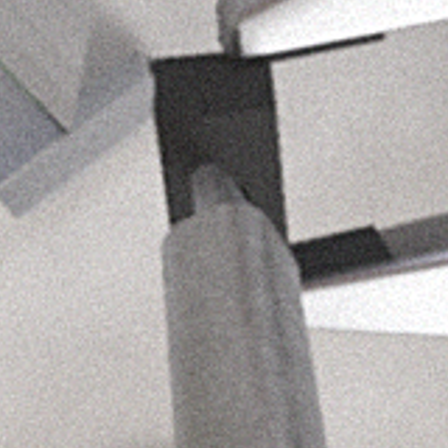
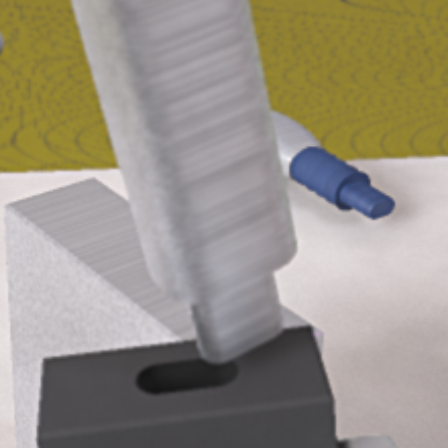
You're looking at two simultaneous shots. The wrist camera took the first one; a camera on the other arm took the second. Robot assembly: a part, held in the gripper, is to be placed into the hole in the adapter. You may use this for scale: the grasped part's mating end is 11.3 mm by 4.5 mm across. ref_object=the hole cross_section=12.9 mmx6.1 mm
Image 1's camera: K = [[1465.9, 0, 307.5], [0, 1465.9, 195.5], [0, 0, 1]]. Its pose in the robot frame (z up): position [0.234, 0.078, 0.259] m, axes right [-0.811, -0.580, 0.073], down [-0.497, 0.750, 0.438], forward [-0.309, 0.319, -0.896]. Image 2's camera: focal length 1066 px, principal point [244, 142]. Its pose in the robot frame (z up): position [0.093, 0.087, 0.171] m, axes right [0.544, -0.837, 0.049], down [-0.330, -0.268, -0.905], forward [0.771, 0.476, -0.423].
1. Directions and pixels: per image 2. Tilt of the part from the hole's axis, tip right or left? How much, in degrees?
Right, 8 deg

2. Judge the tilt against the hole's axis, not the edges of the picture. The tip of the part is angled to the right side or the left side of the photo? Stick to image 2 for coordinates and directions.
It is angled to the right side.

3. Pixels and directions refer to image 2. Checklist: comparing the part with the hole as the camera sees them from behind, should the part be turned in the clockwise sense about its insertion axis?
Yes

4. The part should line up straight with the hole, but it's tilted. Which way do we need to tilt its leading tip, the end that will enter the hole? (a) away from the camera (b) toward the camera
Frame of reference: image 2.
b

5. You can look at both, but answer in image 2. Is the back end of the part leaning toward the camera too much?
Yes

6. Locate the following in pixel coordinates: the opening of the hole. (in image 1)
[228, 224]

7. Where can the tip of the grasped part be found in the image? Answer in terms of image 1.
[222, 193]

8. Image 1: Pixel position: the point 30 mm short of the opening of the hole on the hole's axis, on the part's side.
[238, 370]

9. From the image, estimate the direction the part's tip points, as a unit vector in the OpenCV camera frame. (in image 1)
[-0.12, -0.64, 0.76]

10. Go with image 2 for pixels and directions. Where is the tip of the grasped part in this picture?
[243, 340]

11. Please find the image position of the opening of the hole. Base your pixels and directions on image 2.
[187, 375]

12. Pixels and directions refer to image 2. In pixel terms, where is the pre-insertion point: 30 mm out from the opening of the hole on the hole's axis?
[164, 158]

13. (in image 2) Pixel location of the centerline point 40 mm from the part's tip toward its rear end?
[171, 45]

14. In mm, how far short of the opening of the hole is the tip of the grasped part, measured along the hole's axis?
4.0 mm

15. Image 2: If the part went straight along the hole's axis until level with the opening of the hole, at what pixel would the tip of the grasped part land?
[245, 366]

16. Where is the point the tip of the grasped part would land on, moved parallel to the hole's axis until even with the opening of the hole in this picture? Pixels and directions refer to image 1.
[220, 176]
